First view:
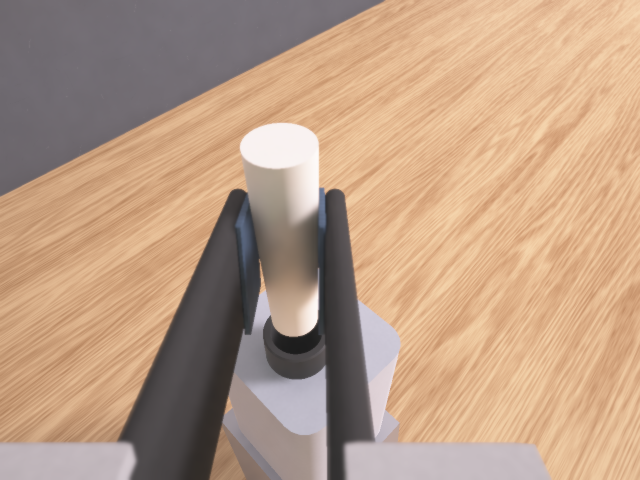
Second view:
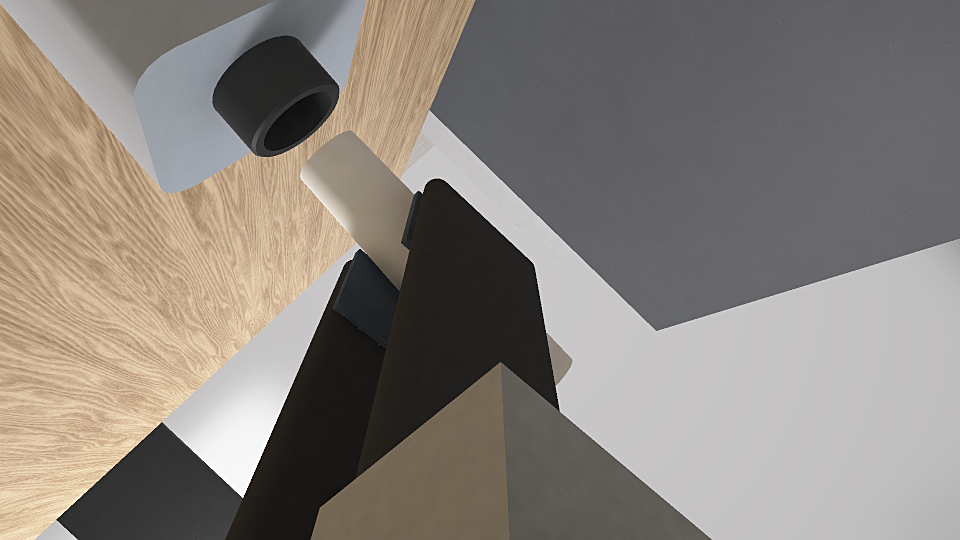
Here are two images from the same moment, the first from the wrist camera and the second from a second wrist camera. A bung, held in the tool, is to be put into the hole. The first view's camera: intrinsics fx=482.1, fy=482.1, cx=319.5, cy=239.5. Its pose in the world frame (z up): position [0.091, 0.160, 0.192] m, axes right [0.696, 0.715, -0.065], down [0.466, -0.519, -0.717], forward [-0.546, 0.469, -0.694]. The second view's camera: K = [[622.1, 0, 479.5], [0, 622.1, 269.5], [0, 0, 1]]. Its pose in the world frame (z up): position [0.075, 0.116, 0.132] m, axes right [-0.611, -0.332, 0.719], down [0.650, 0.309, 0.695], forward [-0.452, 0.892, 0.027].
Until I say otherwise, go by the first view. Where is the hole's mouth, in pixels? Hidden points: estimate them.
(296, 330)
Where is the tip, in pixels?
(294, 317)
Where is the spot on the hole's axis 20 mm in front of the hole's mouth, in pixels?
(292, 276)
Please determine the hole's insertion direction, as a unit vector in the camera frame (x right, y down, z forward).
[0.00, 0.67, 0.74]
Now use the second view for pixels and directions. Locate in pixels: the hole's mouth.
(298, 121)
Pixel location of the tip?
(327, 155)
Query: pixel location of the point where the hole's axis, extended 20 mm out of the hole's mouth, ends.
(391, 227)
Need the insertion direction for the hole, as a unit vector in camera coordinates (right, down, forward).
[-0.66, -0.75, 0.02]
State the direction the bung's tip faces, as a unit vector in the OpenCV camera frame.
[-0.68, -0.73, -0.02]
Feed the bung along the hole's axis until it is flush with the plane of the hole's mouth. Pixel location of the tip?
(297, 121)
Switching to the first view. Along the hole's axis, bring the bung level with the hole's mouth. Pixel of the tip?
(295, 332)
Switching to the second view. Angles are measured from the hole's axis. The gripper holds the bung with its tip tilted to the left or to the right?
The tip is tilted to the left.
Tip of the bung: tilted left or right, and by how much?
Left by 2°
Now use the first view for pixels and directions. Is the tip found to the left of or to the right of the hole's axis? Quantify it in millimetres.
0 mm
